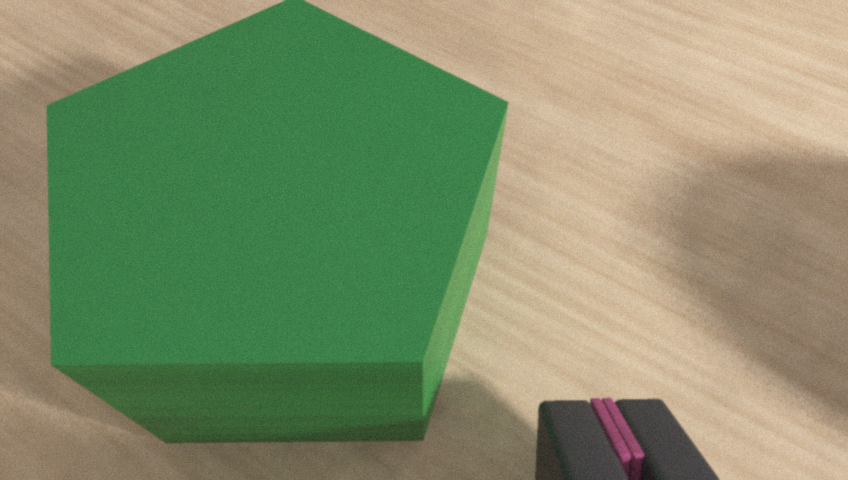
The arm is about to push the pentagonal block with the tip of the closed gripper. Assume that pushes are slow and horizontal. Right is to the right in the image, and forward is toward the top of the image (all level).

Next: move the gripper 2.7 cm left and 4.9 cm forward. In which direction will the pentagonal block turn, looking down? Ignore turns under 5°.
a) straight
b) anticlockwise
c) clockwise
b

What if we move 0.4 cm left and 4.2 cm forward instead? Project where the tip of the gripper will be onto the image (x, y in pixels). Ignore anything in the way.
(549, 240)

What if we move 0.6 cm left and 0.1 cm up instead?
(560, 444)

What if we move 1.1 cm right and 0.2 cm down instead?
(660, 448)

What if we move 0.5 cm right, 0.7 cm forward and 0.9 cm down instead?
(606, 420)

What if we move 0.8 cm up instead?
(607, 435)
